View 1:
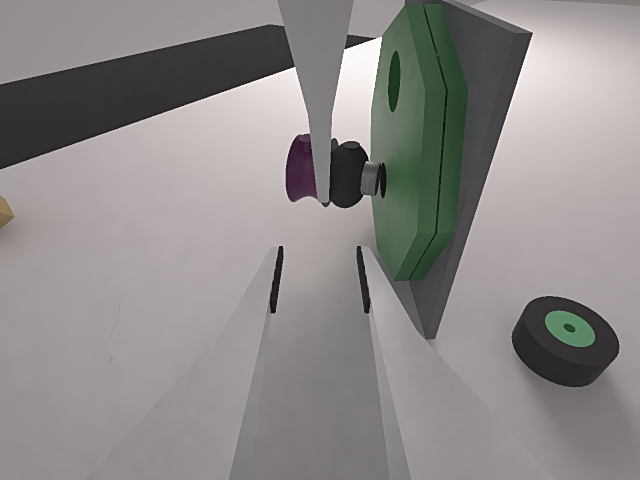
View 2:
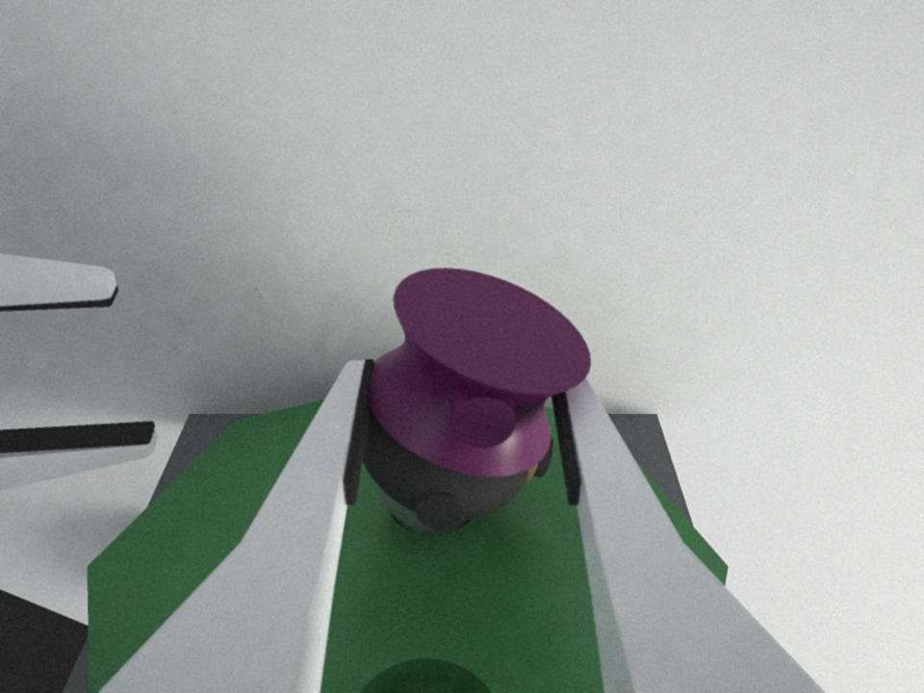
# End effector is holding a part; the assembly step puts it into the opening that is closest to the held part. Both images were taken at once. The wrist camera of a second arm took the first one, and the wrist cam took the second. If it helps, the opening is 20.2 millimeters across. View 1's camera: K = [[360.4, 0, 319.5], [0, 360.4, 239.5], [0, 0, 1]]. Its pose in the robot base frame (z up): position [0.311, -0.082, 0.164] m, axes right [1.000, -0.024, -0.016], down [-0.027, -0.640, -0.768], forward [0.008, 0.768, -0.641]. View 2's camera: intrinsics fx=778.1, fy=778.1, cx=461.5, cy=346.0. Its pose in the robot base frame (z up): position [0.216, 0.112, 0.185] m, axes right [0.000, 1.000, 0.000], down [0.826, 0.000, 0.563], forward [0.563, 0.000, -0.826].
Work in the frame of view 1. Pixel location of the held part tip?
(378, 179)
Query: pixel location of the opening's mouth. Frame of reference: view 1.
(382, 180)
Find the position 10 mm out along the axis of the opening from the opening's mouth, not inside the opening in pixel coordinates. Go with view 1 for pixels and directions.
(366, 181)
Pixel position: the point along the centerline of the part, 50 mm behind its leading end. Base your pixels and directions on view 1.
(298, 169)
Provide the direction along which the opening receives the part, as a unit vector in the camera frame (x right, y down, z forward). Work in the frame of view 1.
[1.00, -0.03, 0.01]
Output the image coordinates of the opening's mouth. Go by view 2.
(433, 500)
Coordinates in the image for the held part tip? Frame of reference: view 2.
(420, 497)
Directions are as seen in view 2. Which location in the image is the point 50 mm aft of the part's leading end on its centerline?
(493, 326)
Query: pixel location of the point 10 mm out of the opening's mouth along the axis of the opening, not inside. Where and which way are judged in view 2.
(432, 470)
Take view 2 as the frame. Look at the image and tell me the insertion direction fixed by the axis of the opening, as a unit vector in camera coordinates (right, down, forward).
[0.00, 0.83, 0.56]
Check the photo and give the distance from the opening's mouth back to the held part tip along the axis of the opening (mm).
3.6 mm
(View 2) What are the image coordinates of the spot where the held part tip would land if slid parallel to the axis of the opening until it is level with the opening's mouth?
(420, 508)
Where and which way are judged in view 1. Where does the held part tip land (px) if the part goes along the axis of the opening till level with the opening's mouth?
(384, 179)
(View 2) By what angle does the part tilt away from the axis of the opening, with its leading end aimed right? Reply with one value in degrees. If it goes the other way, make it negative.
-19
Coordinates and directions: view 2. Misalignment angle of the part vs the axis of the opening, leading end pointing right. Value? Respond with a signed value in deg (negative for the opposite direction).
-19
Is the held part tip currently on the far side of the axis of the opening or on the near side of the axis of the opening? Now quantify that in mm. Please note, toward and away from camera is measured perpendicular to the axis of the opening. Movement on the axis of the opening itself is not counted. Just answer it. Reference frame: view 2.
near side, 2.4 mm
